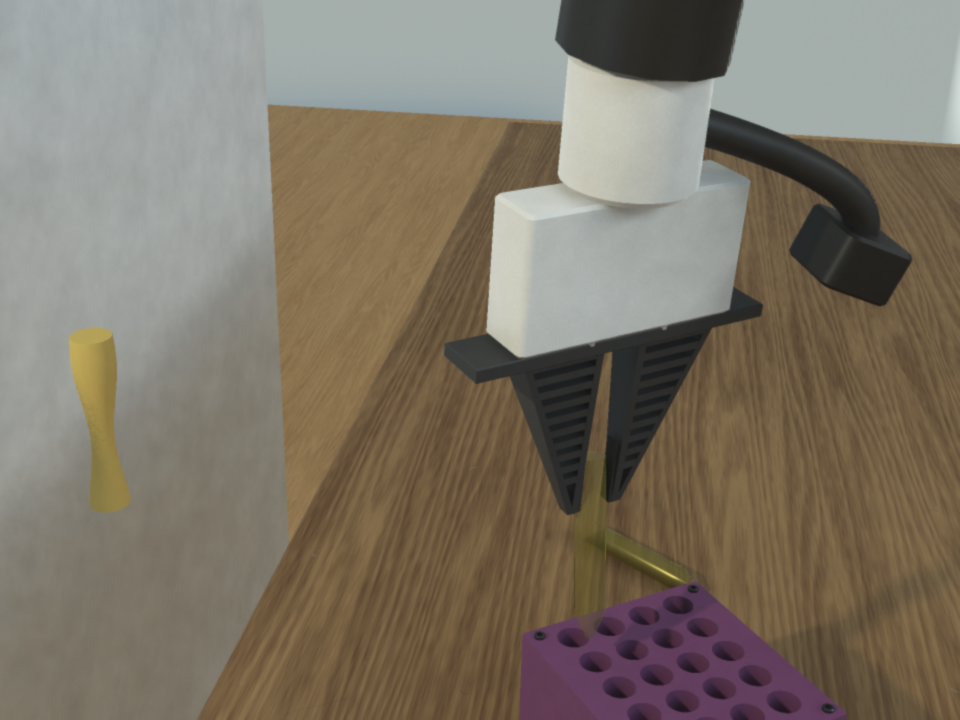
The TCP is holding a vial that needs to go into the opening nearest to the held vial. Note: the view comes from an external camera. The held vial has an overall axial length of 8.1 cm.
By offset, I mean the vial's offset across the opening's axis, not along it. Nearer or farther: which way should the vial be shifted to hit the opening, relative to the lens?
Nearer
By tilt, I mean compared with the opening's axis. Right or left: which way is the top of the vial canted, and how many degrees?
Left, 4 degrees
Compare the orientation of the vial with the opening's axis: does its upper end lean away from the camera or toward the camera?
away
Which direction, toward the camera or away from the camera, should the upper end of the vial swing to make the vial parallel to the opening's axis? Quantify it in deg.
12° toward
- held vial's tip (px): [589, 636]
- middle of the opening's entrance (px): [595, 661]
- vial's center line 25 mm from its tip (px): [589, 581]
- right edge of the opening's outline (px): [612, 663]
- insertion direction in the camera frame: [-0.02, 0.91, 0.42]
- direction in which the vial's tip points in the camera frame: [0.02, 0.98, 0.21]
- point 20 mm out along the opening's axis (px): [598, 623]
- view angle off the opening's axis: 52°
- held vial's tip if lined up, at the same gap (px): [597, 640]
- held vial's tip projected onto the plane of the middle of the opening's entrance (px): [588, 657]
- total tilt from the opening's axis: 12°
